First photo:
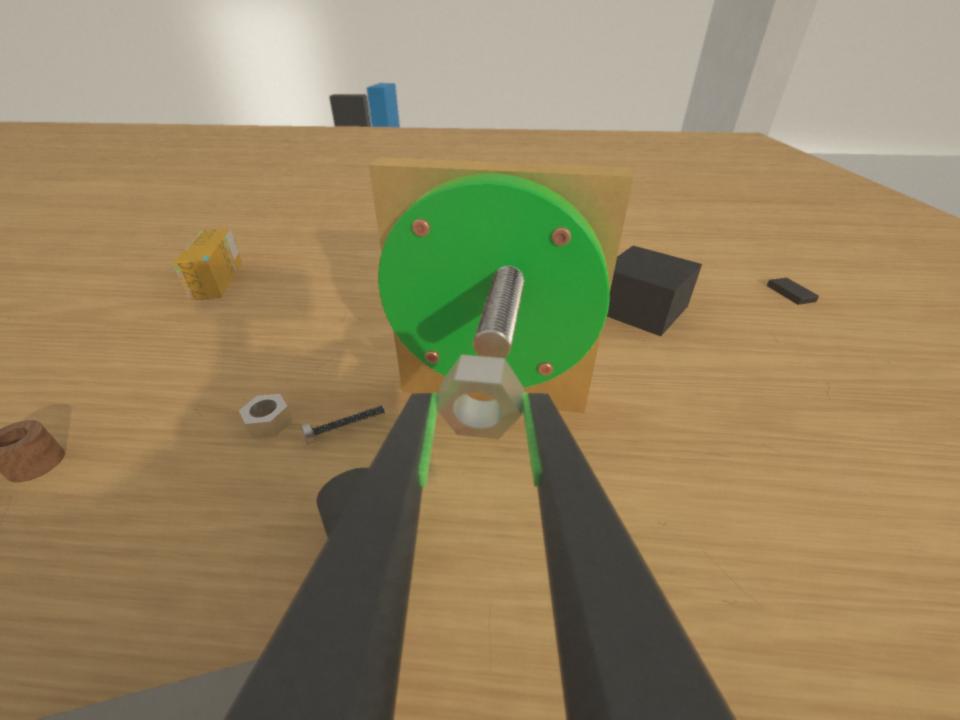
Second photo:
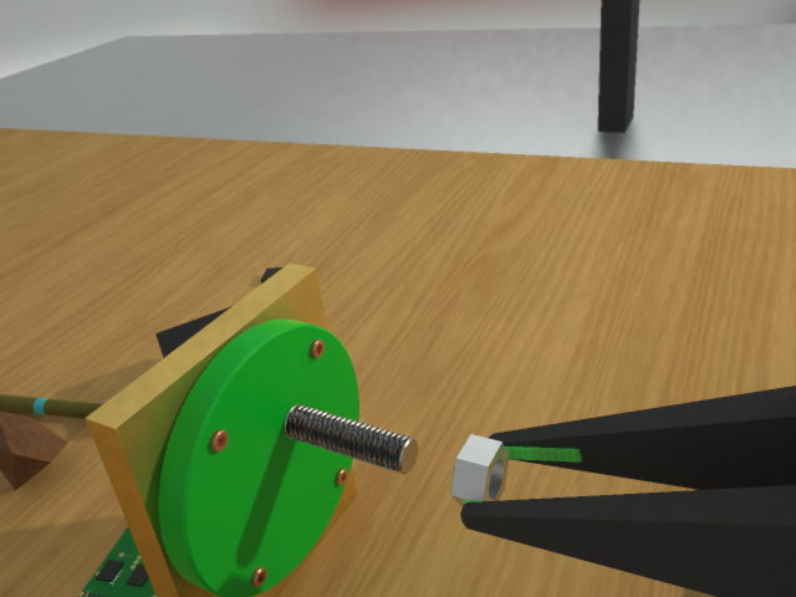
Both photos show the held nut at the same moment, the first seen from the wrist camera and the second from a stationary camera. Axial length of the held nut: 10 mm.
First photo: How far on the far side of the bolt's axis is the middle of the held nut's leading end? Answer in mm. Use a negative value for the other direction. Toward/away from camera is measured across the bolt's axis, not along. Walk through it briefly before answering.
The first photo: leading end at [482, 384], bolt at [491, 346]
The second photo: leading end at [464, 469], bolt at [410, 456]
Let g be the gap along the axis, d the offset away from the first photo's camera, and s the offset to the right in the first photo
s ≈ 0.3 mm
In the first photo it looks 10.4 mm out along the axis: 0.59 g + 0.8 d = 10.4
In the second photo it looks 16.9 mm out along the axis: 0.91 g + 0.24 d + 0.33 s = 16.9
Solving: g = 18.7 mm, d = -0.8 mm
Answer: -0.8
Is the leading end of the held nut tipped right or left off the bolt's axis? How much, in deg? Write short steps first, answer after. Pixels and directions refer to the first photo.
Leading end at [482, 384]
10 mm back along its center line: [477, 410]
If it were straight, that would be at [476, 410]
The difference has a component of 1.3 px right
At about 4.0 px/mm, that's 1.3 / 4.0 = 0.3 mm
Its rear end leans asin(0.3 / 10) = 2° that way, so its leading end points left
Answer: 2 deg left
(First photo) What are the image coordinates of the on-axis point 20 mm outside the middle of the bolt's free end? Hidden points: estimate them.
[480, 389]
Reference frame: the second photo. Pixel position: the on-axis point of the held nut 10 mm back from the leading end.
[496, 478]
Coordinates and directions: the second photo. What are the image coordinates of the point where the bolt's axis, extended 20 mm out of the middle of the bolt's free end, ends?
[468, 474]
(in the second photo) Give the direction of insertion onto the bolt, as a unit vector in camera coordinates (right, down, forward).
[-0.87, -0.17, 0.47]
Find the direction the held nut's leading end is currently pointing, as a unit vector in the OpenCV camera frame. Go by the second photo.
[-0.88, -0.15, 0.44]
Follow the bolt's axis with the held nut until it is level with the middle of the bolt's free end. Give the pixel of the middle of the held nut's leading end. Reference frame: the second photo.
[410, 453]
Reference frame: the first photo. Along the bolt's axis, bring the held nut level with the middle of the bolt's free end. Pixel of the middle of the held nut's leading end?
[493, 344]
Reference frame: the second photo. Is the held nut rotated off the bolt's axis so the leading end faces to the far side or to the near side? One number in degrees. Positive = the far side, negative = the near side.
-1
